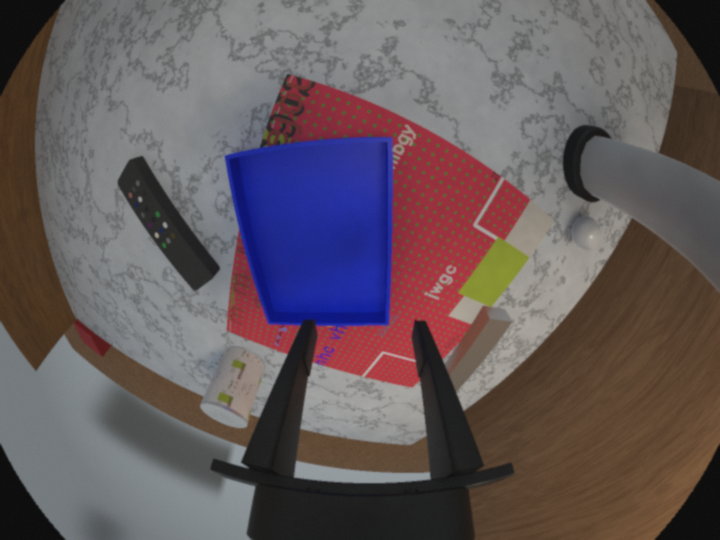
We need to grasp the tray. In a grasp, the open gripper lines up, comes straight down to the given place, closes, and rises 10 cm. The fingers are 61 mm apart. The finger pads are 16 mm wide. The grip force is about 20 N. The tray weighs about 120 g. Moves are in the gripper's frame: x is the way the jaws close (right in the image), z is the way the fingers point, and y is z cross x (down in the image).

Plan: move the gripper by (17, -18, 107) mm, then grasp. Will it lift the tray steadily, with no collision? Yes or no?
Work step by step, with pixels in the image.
Open fingertips: (351, 233) and (415, 234)
Their height above the table: 11 mm
Way in: clear.
The fingers overlap it by 11 mm from their tips.
Width at the pads: 3 mm
Once gripped, the pads press on it head-on.
Weight: about 120 g
Center of mass: (316, 242), 72 mm horizontally from the middle of where it's gripped
The pads can hold that.
Answer: Yes
